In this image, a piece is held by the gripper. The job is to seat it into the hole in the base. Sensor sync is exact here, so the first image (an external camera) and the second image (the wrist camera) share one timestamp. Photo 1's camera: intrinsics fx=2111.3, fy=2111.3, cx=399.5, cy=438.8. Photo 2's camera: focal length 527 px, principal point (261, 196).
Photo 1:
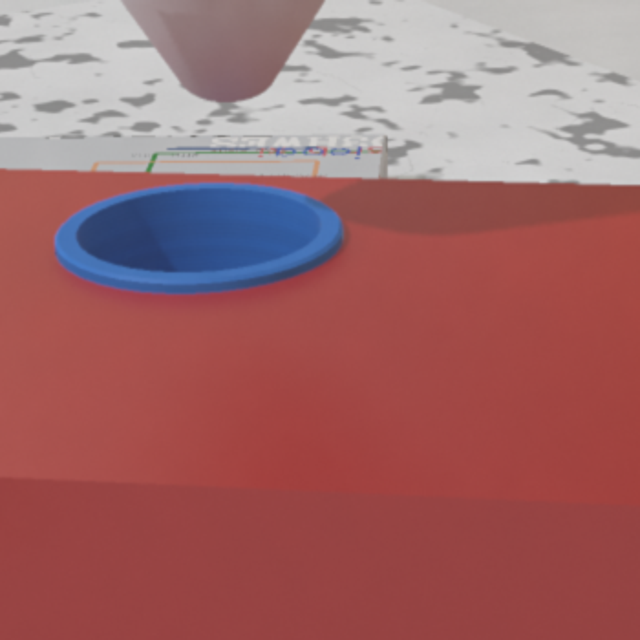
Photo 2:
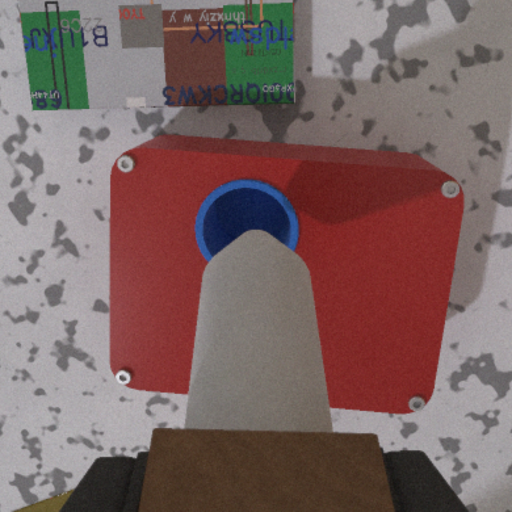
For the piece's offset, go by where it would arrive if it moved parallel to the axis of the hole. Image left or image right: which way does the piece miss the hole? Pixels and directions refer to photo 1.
Image right
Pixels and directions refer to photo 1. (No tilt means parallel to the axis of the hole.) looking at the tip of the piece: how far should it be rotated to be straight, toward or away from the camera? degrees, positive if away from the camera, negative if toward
-19°
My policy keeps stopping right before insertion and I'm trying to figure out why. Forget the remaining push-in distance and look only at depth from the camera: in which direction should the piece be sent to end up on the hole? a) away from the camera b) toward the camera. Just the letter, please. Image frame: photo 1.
b
